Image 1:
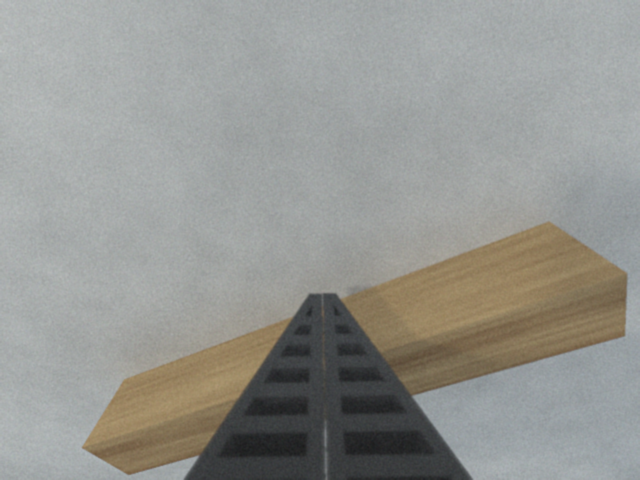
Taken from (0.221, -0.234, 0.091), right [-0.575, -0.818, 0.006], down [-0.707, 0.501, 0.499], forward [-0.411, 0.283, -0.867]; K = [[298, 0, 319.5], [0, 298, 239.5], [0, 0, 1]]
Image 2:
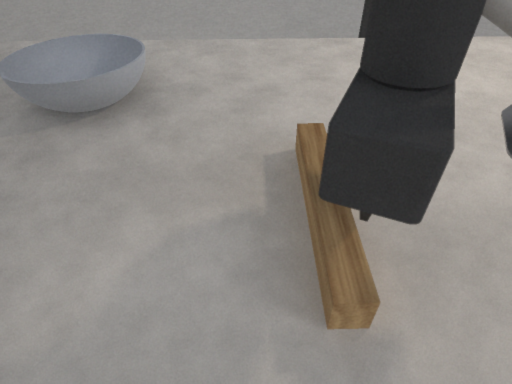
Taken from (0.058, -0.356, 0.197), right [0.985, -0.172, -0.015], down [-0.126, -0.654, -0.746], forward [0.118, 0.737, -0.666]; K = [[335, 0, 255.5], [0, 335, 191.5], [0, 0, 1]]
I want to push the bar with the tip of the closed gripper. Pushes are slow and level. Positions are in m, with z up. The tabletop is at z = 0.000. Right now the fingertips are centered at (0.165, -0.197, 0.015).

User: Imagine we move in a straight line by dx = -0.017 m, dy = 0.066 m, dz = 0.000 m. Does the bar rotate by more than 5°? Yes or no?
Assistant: Yes
